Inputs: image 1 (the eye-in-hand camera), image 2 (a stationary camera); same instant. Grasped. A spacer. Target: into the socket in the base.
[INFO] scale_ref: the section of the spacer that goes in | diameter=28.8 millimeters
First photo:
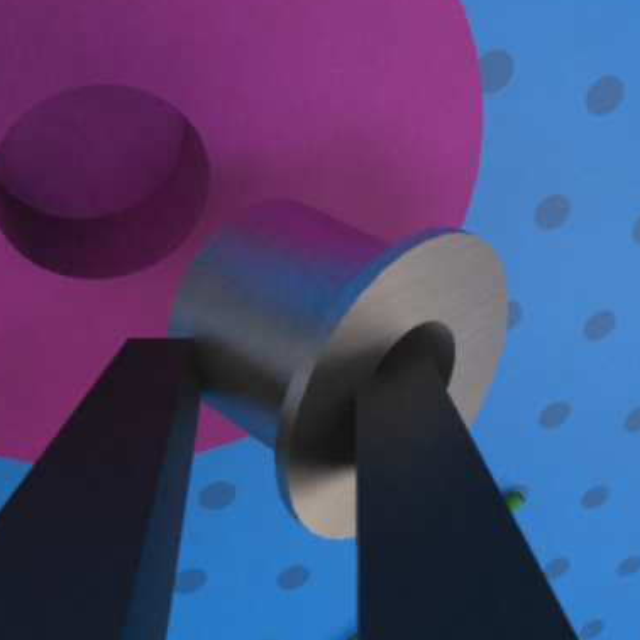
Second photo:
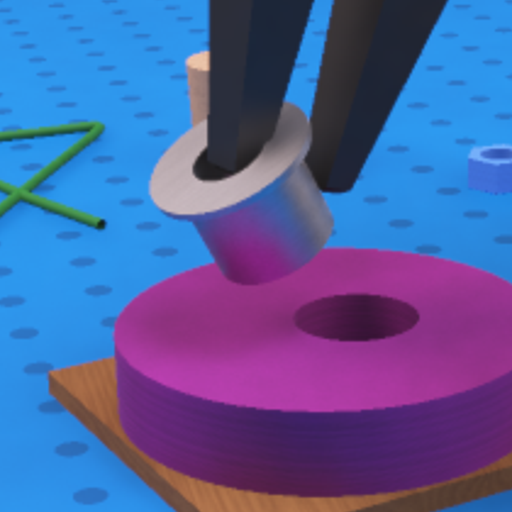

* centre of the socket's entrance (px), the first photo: (103, 187)
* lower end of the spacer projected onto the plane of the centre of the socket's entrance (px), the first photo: (219, 229)
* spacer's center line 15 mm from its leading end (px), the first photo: (338, 350)
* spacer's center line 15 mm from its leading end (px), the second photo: (248, 192)
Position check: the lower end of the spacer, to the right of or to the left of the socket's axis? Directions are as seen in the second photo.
left
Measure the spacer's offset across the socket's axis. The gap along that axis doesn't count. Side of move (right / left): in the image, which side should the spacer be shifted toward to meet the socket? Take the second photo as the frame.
Right
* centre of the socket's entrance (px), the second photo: (356, 316)
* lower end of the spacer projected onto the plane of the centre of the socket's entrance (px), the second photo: (278, 320)
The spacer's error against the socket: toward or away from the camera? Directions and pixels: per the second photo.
Toward
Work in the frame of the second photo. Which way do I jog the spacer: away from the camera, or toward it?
away
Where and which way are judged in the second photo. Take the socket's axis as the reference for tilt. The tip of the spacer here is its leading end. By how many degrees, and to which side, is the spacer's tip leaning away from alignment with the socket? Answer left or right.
22 degrees, right
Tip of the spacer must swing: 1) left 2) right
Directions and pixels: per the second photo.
1
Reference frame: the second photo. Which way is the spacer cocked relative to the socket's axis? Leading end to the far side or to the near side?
far side
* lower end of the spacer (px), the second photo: (275, 241)
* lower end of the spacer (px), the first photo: (254, 302)
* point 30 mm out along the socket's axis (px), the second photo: (354, 195)
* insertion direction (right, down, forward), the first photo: [-0.33, -0.53, 0.78]
